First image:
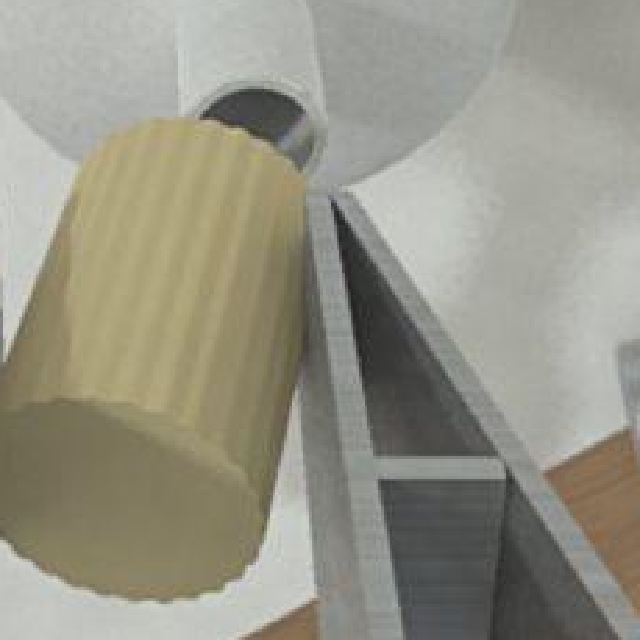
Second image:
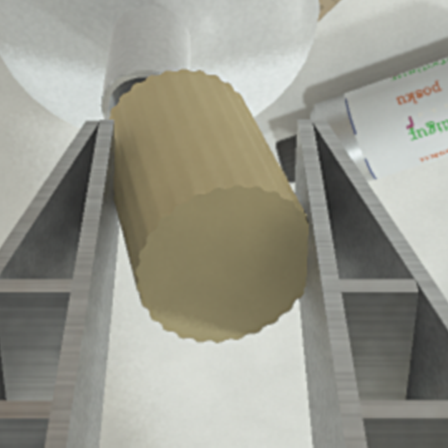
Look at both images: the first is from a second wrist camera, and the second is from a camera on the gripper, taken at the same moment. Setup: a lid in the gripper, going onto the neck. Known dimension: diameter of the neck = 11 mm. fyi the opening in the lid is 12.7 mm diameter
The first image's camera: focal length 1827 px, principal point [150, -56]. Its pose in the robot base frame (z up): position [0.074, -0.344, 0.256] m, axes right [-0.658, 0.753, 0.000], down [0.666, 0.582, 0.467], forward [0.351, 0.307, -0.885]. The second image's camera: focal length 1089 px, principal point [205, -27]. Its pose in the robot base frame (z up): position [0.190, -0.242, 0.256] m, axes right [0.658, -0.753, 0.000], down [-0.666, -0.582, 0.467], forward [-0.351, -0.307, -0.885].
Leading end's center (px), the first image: [197, 217]
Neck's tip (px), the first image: [254, 139]
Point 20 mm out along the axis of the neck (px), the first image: [270, 313]
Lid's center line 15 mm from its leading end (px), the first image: [152, 374]
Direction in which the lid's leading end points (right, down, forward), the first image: [0.22, -0.55, 0.81]
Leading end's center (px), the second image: [177, 138]
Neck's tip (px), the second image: [144, 107]
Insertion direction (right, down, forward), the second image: [0.00, -0.47, 0.88]
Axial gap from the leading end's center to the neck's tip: 8.0 mm
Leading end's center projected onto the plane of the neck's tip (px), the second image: [179, 99]
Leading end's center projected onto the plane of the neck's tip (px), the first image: [195, 152]
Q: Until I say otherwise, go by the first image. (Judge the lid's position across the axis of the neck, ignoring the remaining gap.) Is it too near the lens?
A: No
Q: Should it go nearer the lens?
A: Yes
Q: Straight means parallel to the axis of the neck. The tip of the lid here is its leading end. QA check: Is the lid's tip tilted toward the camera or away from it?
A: The tip is tilted 6° toward the camera.
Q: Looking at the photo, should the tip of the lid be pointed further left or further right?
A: It should be pointed further left.
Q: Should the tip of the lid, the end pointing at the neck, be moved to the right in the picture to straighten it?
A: No
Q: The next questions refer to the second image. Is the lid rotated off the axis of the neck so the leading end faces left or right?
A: Left
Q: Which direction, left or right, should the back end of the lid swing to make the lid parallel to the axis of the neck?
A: Left
